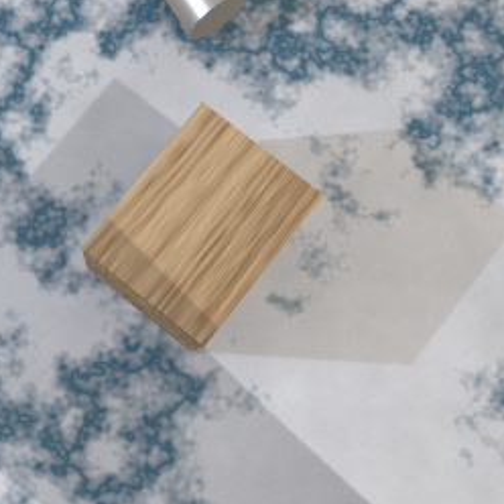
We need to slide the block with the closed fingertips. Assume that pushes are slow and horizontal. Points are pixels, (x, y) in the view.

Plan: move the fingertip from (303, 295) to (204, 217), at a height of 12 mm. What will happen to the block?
It slides, and turns counterclockwise by about 25° (seen from above).
